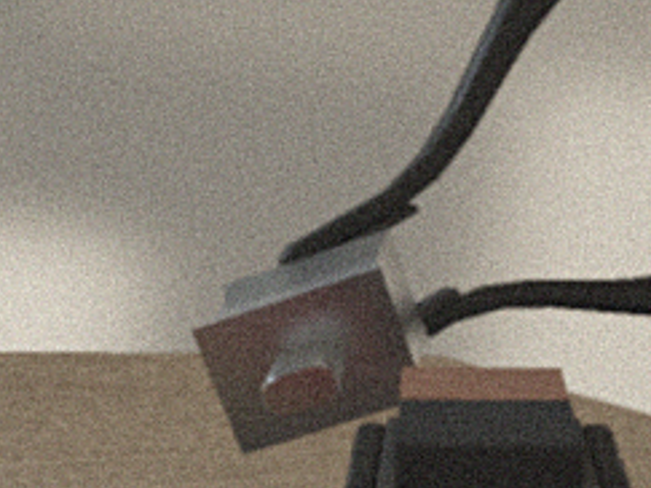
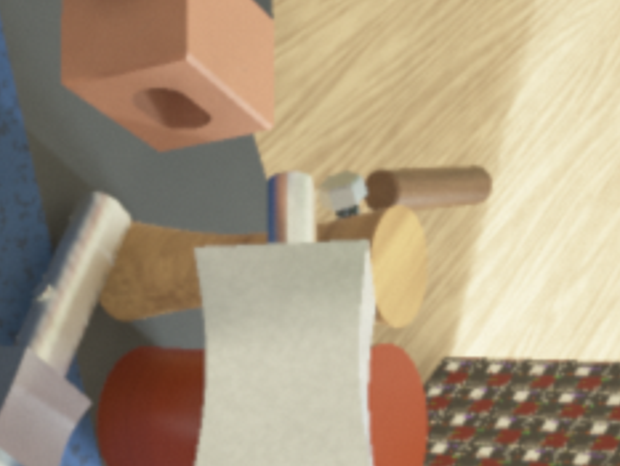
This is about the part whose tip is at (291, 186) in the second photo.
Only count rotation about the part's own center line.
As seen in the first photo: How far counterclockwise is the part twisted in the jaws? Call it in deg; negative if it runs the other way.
-7
